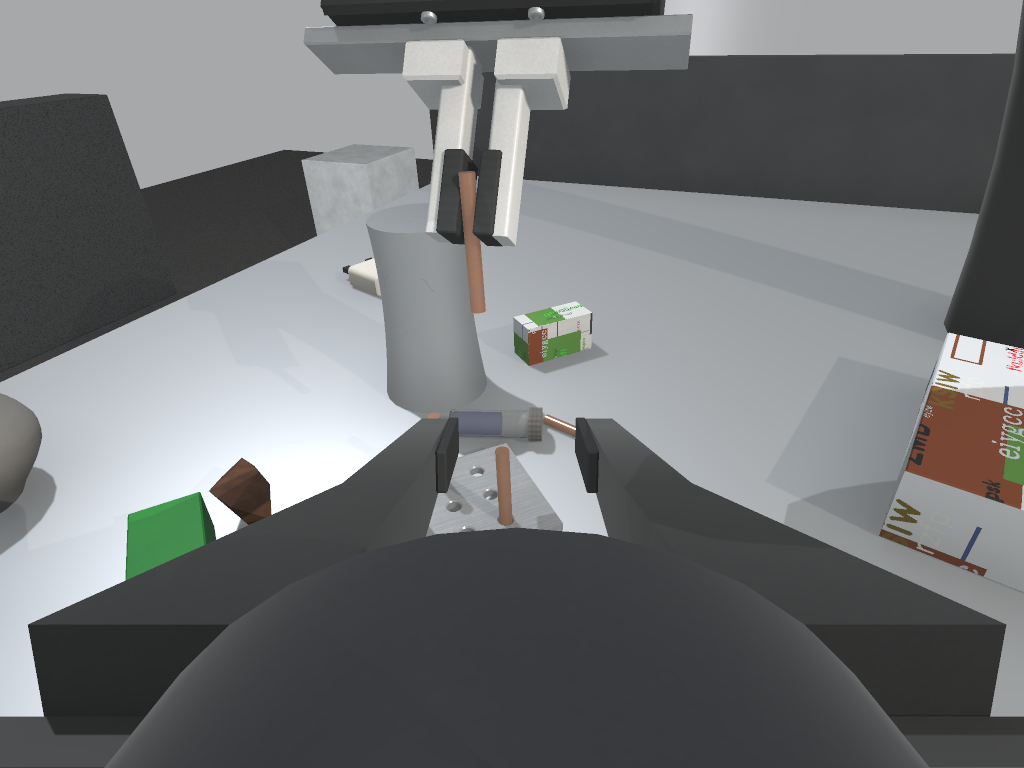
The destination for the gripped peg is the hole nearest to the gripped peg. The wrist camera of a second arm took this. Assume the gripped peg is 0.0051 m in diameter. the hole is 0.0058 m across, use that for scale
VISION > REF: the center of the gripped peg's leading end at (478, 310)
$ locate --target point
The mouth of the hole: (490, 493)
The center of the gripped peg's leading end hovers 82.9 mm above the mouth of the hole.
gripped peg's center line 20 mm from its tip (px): (473, 253)
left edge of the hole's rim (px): (483, 494)
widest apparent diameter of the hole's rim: 14 px
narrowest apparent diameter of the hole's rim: 10 px
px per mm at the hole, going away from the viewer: 1.7
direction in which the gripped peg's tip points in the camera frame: [0.05, 0.90, 0.44]
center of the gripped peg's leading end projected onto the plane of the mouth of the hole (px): (491, 493)
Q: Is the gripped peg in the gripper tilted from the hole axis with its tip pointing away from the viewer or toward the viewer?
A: toward
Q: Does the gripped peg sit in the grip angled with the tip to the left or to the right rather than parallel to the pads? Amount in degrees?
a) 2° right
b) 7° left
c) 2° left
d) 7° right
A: a
